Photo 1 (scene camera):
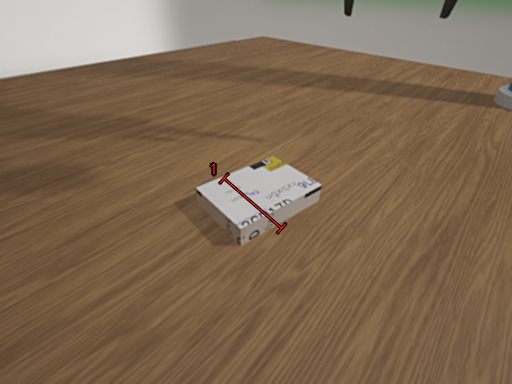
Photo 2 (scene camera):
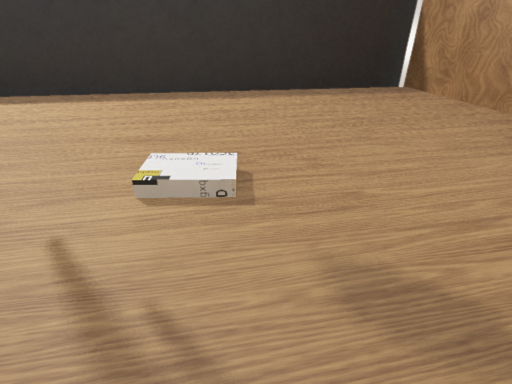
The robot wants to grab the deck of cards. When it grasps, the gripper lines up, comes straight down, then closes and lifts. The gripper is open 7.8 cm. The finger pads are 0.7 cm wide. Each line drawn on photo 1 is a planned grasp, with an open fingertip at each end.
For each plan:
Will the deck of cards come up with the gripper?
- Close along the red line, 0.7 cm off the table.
Yes.
